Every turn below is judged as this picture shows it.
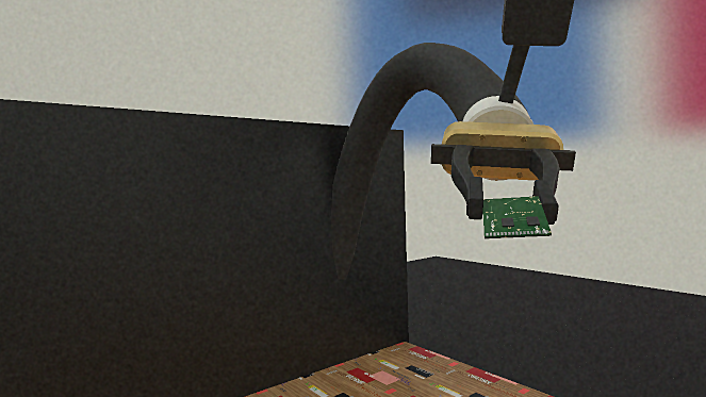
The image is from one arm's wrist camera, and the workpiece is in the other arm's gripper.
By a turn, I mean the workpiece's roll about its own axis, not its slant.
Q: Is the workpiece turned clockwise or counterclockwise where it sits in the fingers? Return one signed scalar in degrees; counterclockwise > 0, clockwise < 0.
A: 8
